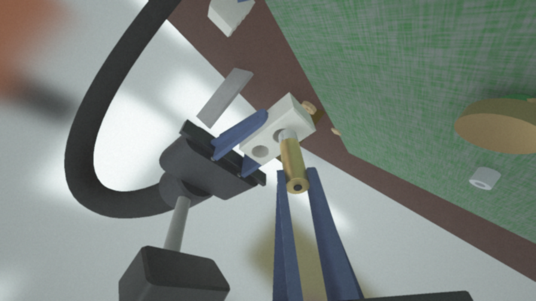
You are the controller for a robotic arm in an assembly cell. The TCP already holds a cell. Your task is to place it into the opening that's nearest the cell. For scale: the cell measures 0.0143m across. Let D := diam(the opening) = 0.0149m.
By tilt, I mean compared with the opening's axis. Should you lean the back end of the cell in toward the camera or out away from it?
away

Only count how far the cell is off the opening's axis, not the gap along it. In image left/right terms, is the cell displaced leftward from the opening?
No

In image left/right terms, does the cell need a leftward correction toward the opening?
Yes

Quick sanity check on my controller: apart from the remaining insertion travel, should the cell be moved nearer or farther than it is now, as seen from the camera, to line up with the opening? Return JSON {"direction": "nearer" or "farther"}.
{"direction": "farther"}
